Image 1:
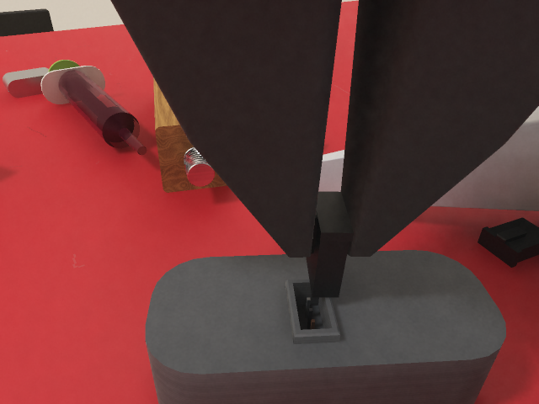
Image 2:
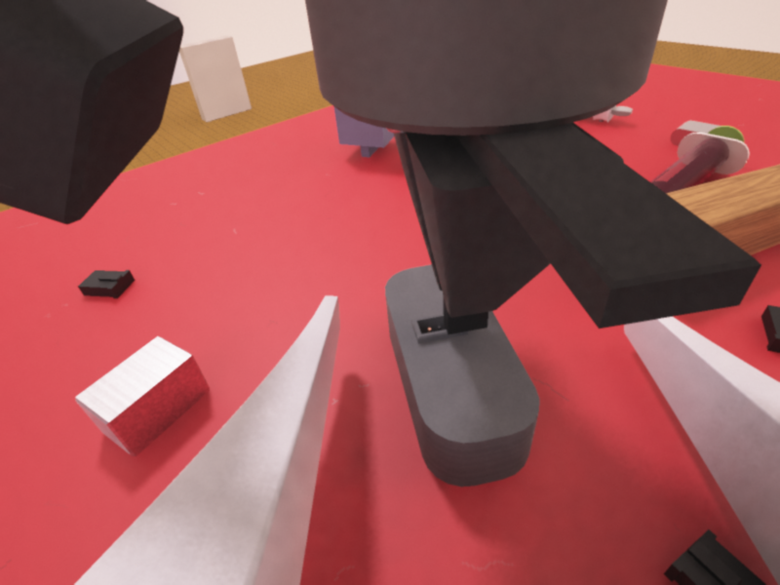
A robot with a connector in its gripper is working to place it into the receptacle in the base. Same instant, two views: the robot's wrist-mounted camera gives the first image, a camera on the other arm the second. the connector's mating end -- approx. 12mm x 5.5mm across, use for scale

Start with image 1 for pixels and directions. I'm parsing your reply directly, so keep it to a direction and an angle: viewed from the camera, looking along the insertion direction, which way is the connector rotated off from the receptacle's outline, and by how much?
clockwise 2°

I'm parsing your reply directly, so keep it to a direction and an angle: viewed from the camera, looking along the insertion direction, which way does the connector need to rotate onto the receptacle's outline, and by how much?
counterclockwise 2°

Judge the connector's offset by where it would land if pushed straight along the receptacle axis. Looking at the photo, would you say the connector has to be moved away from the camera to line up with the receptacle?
No

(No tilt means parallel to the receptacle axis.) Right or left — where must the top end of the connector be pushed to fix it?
It must be pushed to the left.

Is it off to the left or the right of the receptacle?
right

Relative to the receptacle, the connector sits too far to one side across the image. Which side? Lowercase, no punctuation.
right
